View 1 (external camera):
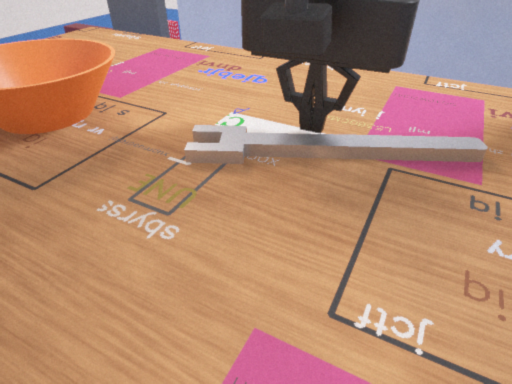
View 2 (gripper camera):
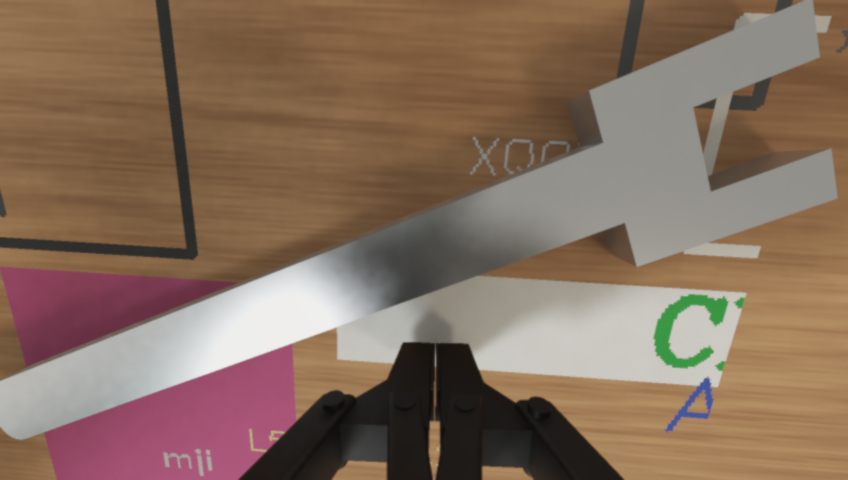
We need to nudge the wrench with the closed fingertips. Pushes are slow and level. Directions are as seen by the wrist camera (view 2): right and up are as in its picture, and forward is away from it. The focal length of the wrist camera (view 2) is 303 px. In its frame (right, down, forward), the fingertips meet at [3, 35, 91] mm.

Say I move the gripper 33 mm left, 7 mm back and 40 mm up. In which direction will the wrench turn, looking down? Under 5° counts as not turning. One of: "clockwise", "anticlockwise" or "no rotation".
clockwise

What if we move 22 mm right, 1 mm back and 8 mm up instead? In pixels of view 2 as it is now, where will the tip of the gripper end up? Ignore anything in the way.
[508, 331]
